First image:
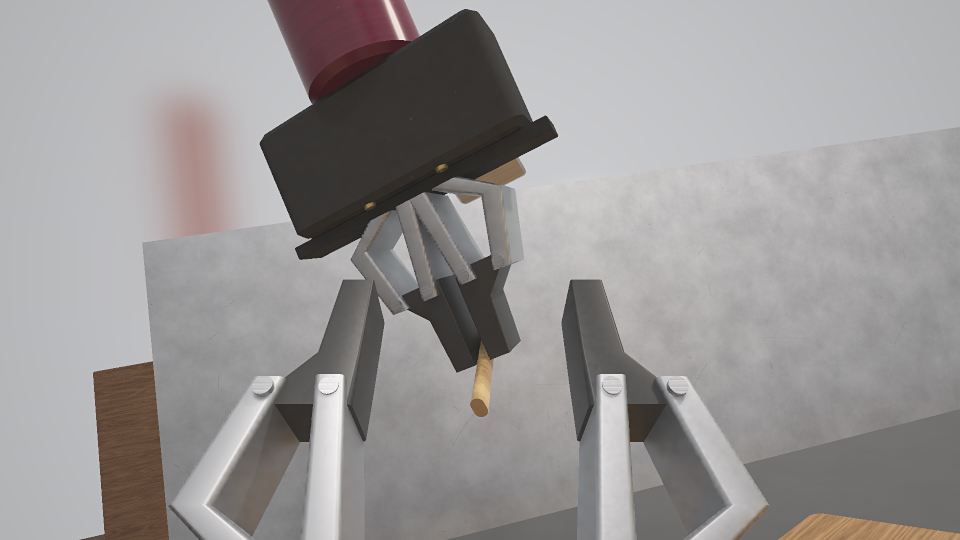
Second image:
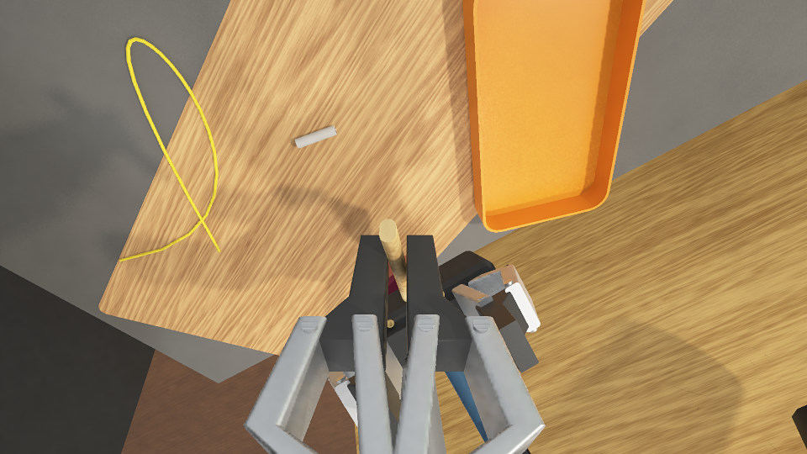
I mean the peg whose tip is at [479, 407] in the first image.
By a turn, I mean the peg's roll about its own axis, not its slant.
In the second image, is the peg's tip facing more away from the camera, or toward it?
away
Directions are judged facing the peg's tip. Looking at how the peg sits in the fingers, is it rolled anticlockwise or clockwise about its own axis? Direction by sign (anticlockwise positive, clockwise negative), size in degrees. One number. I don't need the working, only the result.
0
